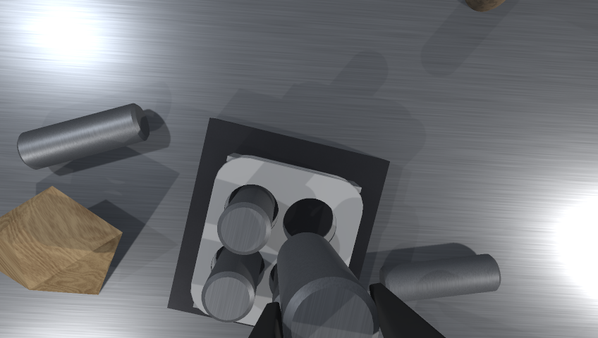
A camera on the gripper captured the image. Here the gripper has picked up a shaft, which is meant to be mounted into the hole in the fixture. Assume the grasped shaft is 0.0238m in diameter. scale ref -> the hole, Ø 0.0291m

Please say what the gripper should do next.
Swing the shaft's tail end 2° left and 5° toward the bottom of the picture, pivoting on its leading end. Move the shaft 4.6 mm right. Then slide it straight in.

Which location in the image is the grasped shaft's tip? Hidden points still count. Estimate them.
(306, 260)

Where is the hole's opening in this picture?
(309, 224)

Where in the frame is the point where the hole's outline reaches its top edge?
(309, 198)

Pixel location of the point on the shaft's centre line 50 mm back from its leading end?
(321, 299)

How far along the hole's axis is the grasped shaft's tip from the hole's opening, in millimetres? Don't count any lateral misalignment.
Unclear from nearly end-on: about 48 to 73 mm. A look from the side would settle it.

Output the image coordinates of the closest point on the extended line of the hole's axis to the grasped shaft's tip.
(317, 256)

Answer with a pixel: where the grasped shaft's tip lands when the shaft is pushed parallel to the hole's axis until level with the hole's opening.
(301, 227)
